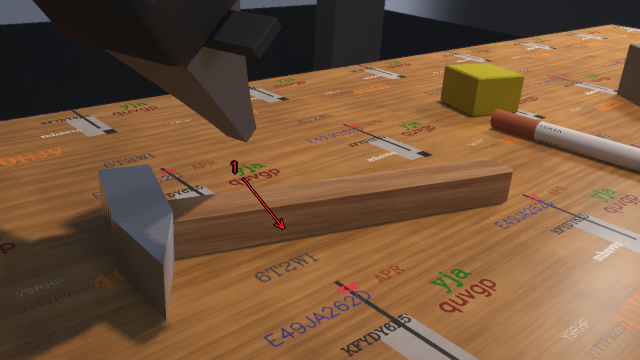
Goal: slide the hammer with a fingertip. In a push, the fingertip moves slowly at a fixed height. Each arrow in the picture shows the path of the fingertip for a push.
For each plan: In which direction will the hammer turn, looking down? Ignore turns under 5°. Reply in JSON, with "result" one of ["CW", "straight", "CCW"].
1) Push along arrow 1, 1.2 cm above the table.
{"result": "CW"}
